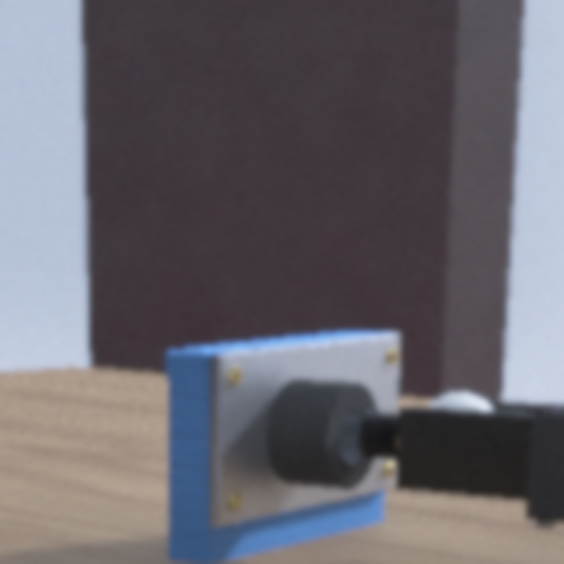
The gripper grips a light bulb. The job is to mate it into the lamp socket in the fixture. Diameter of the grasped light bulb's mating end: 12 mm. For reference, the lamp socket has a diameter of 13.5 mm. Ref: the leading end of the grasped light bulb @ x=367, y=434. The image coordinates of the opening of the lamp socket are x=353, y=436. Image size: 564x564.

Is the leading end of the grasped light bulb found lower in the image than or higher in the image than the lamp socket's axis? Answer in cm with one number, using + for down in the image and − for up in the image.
-0.07
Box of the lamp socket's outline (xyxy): [339, 408, 367, 463]
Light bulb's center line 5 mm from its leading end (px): x=384, y=435
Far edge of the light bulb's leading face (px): x=379, y=435
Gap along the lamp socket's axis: 0.17 cm
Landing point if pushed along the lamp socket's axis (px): x=362, y=434
